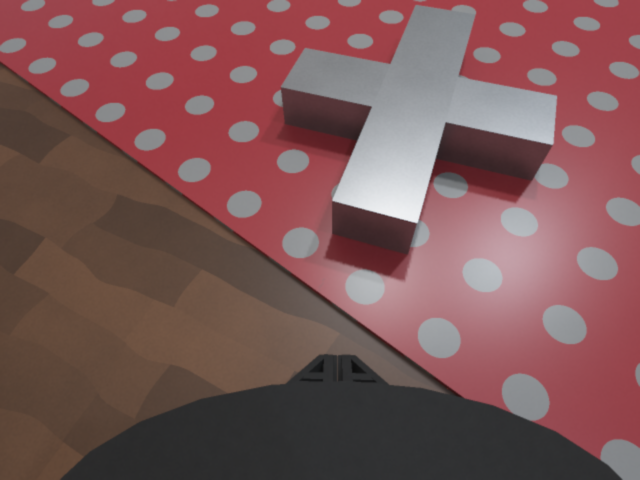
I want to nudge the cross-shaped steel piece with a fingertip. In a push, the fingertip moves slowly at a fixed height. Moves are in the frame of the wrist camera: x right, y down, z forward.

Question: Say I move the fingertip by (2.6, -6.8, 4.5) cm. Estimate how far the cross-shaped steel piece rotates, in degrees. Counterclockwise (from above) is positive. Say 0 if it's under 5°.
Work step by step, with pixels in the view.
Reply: The push goes from (337, 368) to (405, 139).
In the view, it goes mostly up.
The center of mass is at (412, 110).
The push's line passes through the center of mass.
Pushing up, through the center of mass, slides it with almost no turn.
Answer: 0

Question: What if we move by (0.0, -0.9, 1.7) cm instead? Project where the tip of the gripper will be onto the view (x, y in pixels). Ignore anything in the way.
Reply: (334, 319)
